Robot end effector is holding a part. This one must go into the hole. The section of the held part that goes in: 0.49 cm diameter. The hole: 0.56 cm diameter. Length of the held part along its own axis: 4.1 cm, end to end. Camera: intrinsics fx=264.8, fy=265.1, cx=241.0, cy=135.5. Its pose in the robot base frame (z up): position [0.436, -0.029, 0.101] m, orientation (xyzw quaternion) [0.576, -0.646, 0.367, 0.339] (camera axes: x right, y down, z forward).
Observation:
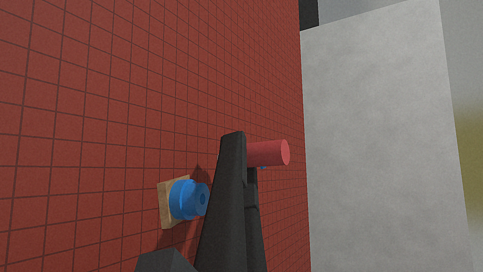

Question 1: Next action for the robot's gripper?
Tilt the part's rear end 8° away from the camera, pivoting on its leading end. Shift the part 21.6 mm down in the image and 19.8 mm toward the camera. Then slide it straight in.
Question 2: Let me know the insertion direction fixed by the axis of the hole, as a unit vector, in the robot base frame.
[0.00, 0.17, -0.99]
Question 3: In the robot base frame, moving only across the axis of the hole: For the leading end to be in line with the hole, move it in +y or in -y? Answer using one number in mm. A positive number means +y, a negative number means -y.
+22.9
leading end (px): (219, 157)
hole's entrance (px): (202, 199)
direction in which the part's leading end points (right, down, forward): [-0.88, 0.11, 0.47]
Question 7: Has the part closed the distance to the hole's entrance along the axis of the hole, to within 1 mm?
yes
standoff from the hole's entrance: 0.5 mm
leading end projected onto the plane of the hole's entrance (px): (218, 158)
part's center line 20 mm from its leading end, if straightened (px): (251, 155)
